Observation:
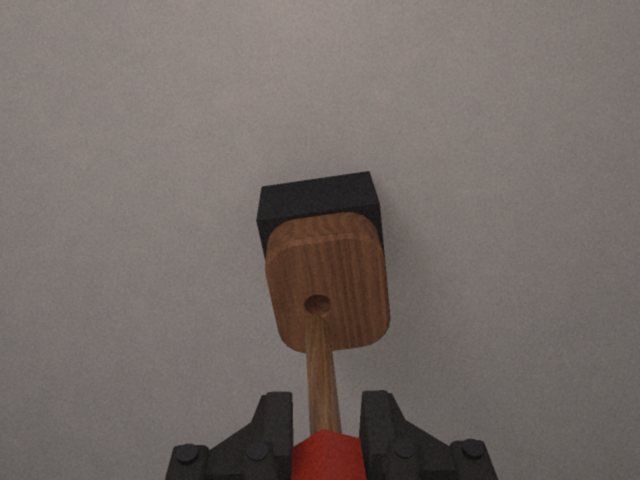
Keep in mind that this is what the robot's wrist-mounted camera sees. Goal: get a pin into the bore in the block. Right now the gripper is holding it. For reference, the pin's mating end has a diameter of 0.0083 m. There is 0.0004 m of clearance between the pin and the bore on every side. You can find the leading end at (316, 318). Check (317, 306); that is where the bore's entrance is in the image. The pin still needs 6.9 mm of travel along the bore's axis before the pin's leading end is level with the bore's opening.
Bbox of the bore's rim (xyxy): [305, 295, 330, 316]
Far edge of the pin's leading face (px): (316, 323)
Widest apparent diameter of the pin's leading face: 11 px
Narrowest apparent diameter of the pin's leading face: 9 px
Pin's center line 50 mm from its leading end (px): (325, 430)
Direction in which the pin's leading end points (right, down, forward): [-0.05, -0.44, 0.90]
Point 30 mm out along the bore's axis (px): (321, 364)
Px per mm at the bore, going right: 2.8
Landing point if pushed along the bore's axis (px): (315, 306)
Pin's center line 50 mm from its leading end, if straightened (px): (322, 437)

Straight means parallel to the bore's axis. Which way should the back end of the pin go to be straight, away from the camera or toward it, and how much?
Away from the camera, 3 degrees.

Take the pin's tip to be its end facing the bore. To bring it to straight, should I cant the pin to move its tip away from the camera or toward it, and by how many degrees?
Tip toward the camera, 3°

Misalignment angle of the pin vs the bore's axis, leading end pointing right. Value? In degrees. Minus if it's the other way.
-1
